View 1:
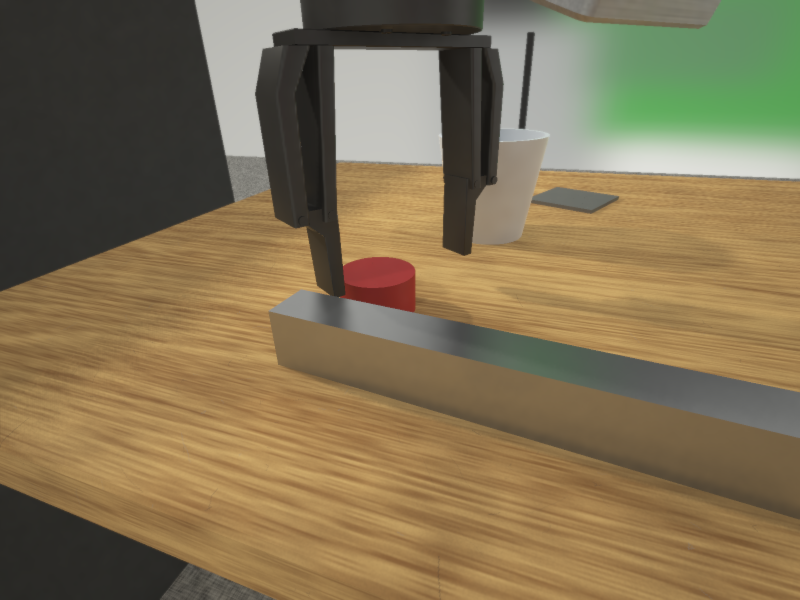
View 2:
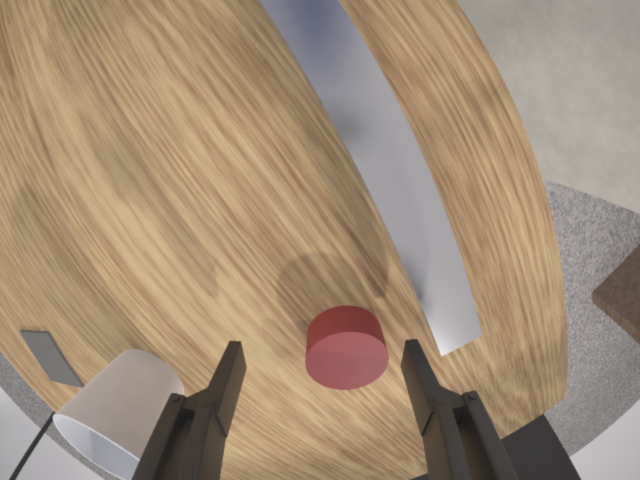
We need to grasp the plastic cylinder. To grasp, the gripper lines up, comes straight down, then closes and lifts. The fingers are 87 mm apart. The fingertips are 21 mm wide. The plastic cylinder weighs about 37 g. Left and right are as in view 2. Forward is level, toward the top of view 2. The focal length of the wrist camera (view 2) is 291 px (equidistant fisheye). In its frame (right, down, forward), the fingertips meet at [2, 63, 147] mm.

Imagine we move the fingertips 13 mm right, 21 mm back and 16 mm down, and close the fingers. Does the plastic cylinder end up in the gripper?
Yes.
